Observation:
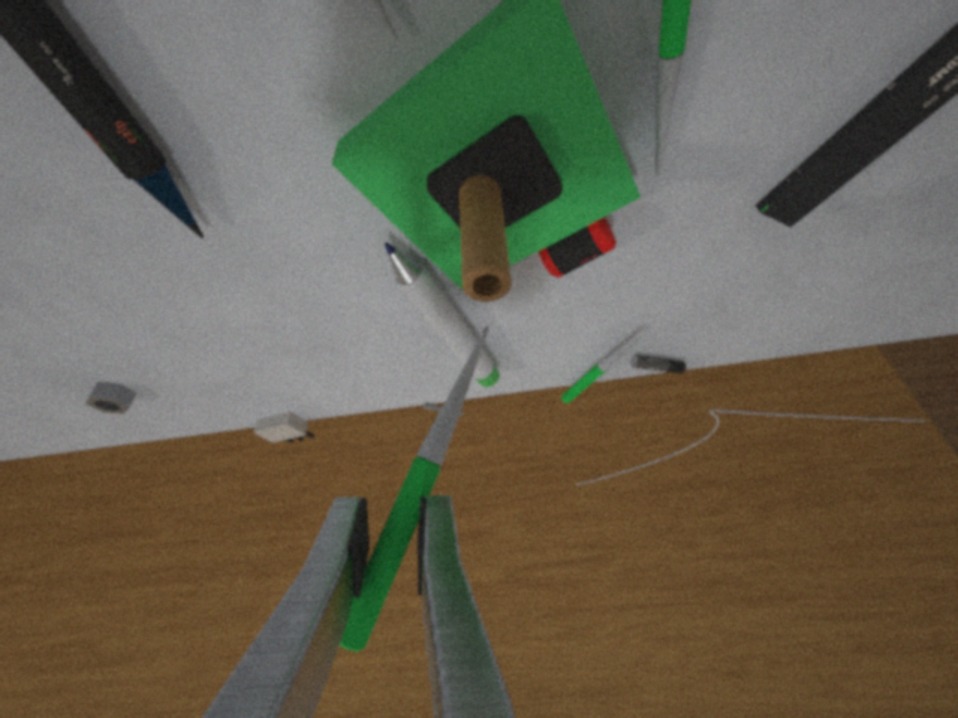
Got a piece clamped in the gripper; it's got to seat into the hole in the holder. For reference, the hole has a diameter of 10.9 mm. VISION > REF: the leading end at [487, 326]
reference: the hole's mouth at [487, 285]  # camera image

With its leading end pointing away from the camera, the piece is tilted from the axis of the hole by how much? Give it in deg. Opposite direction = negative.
-13.4

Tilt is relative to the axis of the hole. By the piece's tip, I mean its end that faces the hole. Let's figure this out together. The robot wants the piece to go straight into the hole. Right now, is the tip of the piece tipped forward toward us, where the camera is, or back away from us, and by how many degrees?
Forward toward us, 13.4 degrees.

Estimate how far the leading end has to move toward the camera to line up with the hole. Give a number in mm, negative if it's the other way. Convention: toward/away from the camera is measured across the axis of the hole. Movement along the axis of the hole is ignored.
+9.9
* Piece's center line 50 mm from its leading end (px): [430, 457]
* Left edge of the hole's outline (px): [471, 287]
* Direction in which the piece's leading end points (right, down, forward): [0.38, -0.87, 0.32]
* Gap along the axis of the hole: 10.6 mm
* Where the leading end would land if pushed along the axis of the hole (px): [485, 304]
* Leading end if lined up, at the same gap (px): [488, 308]
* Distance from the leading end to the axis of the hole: 9.9 mm
